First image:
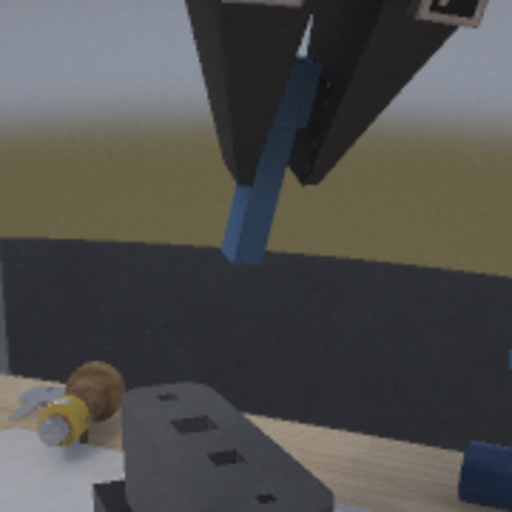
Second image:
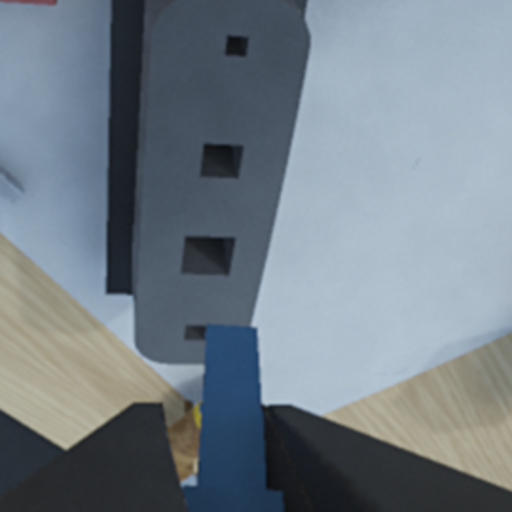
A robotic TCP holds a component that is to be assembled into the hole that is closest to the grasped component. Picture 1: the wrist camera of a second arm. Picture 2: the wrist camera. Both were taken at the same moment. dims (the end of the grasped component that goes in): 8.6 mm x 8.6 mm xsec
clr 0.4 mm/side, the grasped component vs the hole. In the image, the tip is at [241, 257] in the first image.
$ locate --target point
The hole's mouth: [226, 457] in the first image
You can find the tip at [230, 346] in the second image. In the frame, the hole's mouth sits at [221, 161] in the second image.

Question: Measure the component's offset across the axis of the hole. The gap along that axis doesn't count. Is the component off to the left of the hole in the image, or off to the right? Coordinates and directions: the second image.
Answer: It's off to the left.

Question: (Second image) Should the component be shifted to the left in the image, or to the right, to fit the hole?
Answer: It should be shifted to the right.

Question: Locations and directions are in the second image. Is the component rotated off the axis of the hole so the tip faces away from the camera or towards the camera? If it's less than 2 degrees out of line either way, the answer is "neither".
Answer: Away

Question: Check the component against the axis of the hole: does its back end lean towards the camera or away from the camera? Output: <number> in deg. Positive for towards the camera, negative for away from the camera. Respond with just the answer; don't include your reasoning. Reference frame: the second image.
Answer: 16

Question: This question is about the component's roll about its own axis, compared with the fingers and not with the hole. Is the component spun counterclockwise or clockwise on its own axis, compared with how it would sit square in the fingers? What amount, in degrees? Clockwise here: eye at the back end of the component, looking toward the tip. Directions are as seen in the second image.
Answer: 2 degrees counterclockwise

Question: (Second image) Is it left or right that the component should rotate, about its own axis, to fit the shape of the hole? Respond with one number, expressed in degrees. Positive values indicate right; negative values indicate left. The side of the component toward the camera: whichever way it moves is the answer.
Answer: 3

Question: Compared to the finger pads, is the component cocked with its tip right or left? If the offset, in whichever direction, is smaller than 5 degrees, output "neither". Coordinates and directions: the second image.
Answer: Right

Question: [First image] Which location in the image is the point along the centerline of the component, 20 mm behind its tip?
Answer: [258, 187]

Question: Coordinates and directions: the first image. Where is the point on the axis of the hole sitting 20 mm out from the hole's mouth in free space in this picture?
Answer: [226, 391]

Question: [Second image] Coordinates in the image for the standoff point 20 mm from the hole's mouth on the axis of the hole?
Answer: [231, 212]

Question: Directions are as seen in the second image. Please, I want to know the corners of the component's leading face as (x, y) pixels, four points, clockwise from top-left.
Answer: [206, 323], [257, 326], [252, 368], [203, 365]

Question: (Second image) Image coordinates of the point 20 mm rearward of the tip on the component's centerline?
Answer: [229, 421]

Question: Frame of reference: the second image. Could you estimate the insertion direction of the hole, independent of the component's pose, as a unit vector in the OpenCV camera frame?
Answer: [0.01, -0.74, 0.67]

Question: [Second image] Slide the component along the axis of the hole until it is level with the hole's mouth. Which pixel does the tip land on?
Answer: [202, 160]

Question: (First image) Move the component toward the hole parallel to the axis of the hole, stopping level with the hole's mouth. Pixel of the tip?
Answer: [240, 455]
